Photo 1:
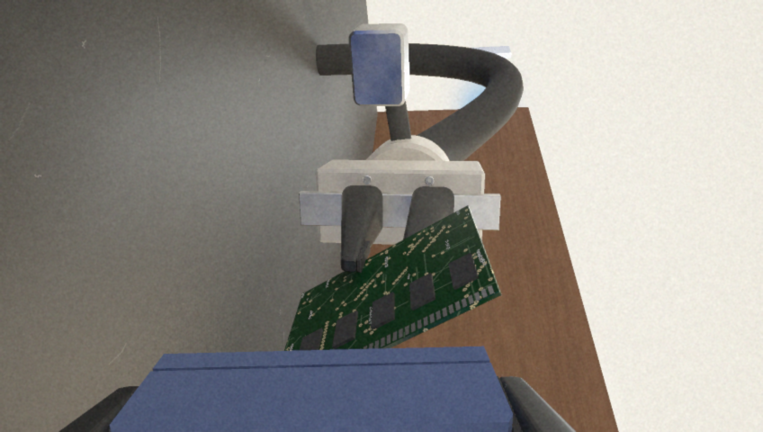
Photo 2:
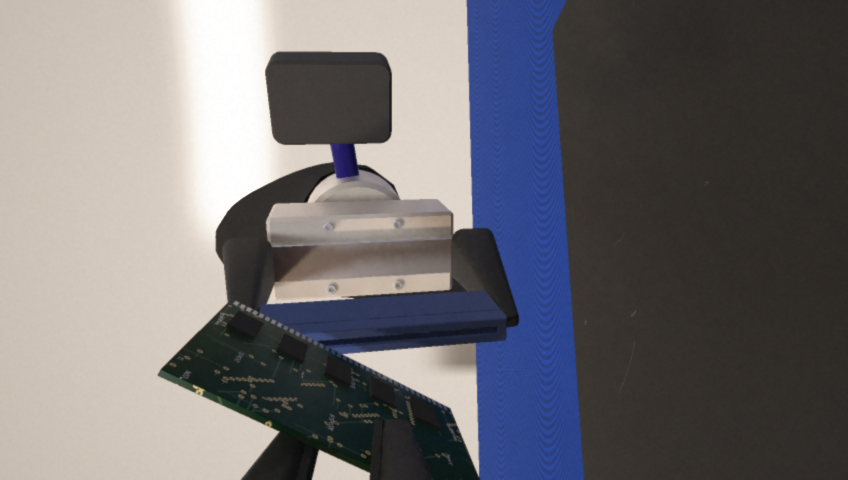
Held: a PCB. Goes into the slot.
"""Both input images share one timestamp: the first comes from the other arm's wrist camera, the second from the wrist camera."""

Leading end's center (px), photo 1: (377, 352)
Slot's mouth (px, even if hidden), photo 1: (326, 363)
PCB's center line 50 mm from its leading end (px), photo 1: (381, 263)
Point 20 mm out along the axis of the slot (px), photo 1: (332, 326)
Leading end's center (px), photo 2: (344, 357)
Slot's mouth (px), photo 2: (385, 339)
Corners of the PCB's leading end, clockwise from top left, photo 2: (236, 301), (445, 405), (443, 409), (234, 305)
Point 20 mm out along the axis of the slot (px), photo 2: (392, 369)
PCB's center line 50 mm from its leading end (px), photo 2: (339, 435)
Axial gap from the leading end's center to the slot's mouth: 7.3 mm
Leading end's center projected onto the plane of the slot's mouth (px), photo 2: (343, 347)
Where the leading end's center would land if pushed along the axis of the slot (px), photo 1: (377, 367)

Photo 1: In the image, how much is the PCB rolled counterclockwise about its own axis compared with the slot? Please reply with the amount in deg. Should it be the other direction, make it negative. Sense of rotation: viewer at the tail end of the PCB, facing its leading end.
-31

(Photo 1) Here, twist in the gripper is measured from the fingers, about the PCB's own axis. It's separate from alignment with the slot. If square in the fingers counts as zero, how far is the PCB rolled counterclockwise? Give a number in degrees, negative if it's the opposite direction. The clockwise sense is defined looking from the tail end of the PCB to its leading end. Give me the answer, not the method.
-30

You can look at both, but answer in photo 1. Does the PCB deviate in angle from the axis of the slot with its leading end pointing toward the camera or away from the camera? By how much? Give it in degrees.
Away, 9°

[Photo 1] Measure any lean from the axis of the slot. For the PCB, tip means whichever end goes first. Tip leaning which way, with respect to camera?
Away from the camera.

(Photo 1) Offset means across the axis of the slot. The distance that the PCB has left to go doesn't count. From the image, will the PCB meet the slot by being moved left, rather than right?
Yes

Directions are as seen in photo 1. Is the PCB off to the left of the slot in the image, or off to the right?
It's off to the right.

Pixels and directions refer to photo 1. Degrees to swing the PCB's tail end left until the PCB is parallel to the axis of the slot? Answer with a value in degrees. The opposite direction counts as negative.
2
